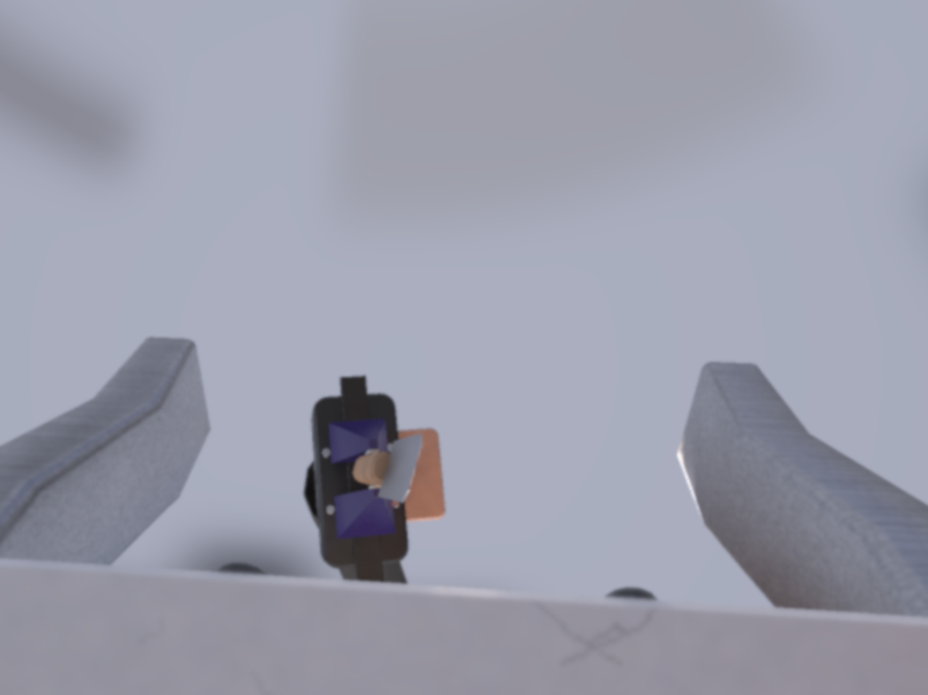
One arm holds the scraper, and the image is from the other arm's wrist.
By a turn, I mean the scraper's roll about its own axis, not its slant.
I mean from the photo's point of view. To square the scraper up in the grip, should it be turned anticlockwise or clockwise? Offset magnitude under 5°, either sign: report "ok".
anticlockwise
